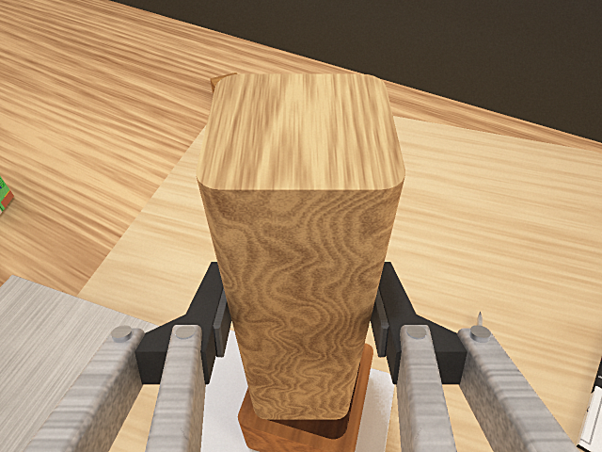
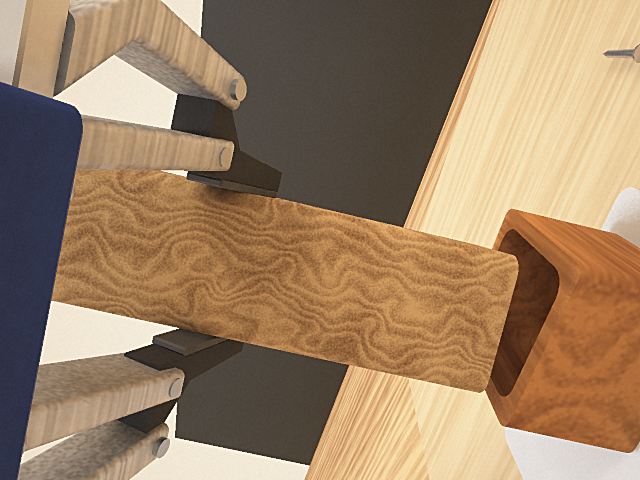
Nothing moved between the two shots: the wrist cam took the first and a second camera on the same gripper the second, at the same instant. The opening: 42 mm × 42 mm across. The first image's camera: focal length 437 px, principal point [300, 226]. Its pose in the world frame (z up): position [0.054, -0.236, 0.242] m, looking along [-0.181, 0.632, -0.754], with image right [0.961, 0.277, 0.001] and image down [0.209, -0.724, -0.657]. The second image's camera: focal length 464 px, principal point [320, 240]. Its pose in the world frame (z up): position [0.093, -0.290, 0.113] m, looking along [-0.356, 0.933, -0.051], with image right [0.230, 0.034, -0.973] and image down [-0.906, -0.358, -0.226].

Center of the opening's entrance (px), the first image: [309, 381]
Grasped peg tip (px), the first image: [301, 371]
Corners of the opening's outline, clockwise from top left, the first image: [279, 330], [362, 352], [344, 443], [249, 414]
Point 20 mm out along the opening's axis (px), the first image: [309, 363]
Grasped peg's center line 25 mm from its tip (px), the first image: [301, 346]
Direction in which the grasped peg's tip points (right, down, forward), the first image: [0.00, 0.65, 0.76]
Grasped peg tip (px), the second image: [475, 311]
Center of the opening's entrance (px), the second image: [506, 307]
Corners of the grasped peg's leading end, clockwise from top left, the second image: [469, 242], [522, 257], [483, 399], [440, 350]
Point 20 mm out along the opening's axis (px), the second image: [445, 293]
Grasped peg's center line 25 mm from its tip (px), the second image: [398, 294]
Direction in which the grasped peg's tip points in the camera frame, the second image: [0.97, 0.22, 0.06]
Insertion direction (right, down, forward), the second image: [0.97, 0.23, 0.05]
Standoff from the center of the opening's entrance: 8.9 mm
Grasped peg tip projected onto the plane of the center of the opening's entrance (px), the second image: [502, 317]
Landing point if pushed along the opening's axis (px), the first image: [301, 379]
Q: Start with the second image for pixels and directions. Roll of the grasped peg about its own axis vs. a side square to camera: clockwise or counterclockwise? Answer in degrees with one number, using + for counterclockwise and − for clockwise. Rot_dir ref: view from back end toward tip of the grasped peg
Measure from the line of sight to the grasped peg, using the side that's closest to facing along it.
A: -9
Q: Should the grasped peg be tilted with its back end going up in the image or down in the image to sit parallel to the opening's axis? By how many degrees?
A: 0°
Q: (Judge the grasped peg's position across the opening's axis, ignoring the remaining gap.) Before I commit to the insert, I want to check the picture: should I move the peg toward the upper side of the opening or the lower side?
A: Move it toward the upper side in the picture.
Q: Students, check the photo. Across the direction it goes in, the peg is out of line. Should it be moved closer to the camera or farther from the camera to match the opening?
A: Closer
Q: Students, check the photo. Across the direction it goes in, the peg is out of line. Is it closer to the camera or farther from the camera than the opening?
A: Farther
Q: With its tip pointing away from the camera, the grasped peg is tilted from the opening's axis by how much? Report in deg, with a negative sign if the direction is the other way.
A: 0
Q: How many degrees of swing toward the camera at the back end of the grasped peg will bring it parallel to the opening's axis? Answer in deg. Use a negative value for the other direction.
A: 0
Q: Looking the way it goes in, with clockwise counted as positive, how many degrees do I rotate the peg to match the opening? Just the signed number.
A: +16
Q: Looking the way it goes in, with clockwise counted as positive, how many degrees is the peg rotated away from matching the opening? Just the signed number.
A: -16
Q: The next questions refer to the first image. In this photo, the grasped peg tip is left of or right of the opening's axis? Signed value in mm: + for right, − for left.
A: -3.6
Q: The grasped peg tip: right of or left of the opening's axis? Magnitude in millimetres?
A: Left, 3.6 mm
